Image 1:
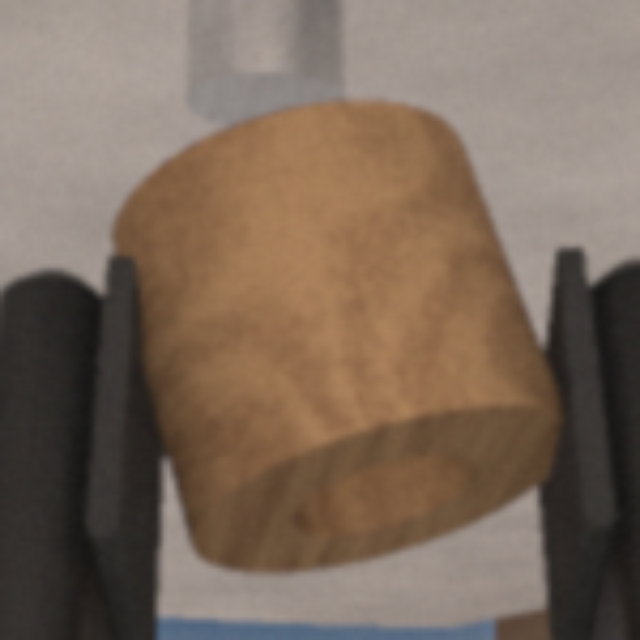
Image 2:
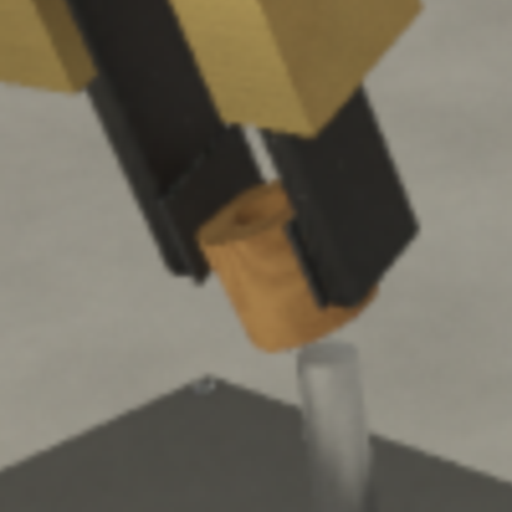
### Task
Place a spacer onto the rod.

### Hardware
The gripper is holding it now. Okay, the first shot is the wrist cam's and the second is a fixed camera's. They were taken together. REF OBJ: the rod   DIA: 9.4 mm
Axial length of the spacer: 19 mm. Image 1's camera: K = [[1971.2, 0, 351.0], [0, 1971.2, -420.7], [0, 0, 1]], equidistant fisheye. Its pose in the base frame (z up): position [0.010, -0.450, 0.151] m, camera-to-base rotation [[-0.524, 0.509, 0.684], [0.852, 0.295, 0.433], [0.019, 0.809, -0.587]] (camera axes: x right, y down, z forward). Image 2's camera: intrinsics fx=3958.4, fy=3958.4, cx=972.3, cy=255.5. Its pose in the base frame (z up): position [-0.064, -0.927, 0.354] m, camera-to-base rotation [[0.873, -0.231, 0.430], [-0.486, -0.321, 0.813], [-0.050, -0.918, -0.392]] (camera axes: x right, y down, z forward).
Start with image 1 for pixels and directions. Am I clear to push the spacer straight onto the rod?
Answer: Not yet. Tilt the spacer's tail end 15 degrees left and 11 degrees away from the camera, pivoting on its leading end. Shift the spacer 1.3 mm left. Then push it straight on.
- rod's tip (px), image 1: (266, 102)
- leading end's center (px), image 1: (289, 199)
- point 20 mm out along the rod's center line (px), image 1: (266, 436)
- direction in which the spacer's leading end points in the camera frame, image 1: [-0.28, -0.66, 0.70]
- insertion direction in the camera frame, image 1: [-0.02, -0.81, 0.59]
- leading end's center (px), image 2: (316, 315)
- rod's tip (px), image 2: (326, 353)
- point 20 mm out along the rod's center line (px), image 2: (311, 232)
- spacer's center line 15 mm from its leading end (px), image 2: (273, 231)
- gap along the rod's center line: 6.0 mm
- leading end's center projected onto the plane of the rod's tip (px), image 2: (321, 351)
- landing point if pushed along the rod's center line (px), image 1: (288, 103)
